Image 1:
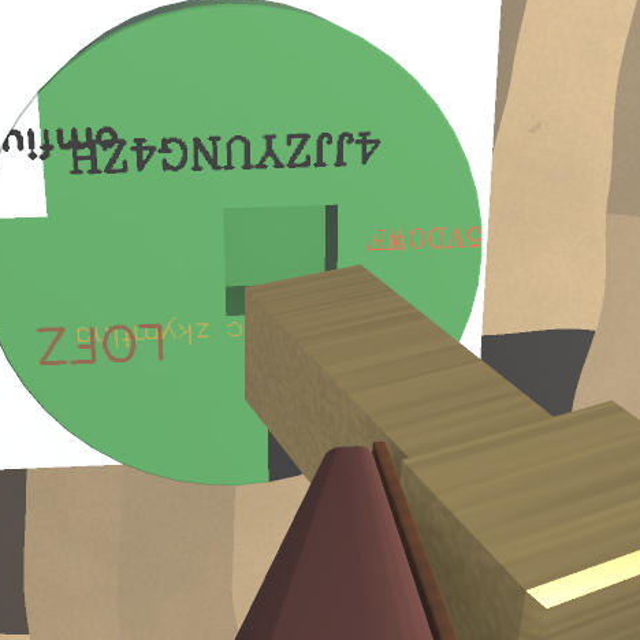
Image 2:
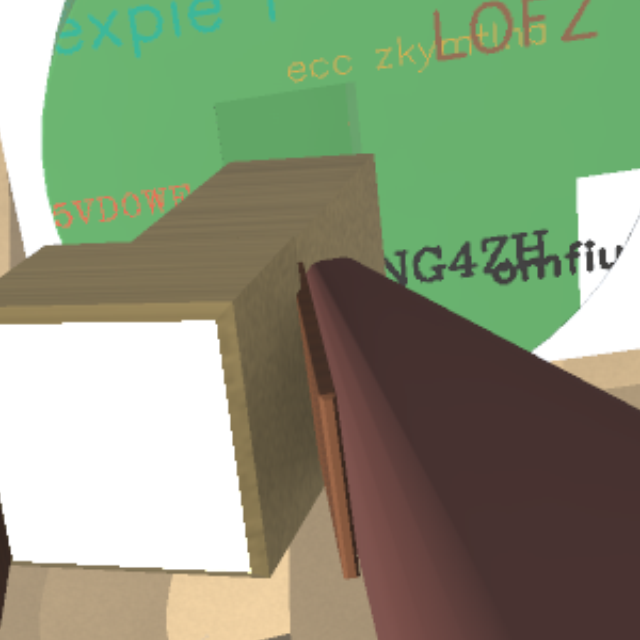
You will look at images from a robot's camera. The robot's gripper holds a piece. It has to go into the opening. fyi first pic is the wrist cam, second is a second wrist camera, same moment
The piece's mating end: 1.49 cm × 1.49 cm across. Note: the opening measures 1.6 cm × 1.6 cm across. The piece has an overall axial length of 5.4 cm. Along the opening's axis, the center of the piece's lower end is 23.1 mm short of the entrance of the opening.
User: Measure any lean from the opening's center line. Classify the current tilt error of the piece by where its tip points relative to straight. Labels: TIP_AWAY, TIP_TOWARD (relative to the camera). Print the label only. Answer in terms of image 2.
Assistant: TIP_AWAY
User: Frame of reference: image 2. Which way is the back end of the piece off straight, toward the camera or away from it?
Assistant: Toward the camera, by 10.2°.
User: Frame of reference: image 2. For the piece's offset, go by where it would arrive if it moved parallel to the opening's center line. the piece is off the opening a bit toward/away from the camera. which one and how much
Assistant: toward, 1 mm
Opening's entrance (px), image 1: (281, 261)
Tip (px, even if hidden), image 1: (299, 328)
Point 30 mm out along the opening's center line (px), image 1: (305, 343)
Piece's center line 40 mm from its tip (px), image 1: (510, 542)
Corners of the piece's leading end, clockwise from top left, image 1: (249, 289), (349, 269), (344, 364), (249, 386)
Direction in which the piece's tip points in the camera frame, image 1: [-0.39, -0.38, 0.84]
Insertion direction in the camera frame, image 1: [-0.04, -0.29, 0.96]
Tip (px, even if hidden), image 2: (311, 226)
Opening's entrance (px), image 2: (292, 159)
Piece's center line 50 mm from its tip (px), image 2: (130, 424)
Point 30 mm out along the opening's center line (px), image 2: (319, 263)
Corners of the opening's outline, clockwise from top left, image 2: (214, 103), (355, 81), (367, 212), (232, 232)
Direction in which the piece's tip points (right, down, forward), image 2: [0.35, -0.38, 0.86]
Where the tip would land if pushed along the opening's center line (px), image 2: (291, 150)
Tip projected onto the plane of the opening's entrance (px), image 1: (281, 267)
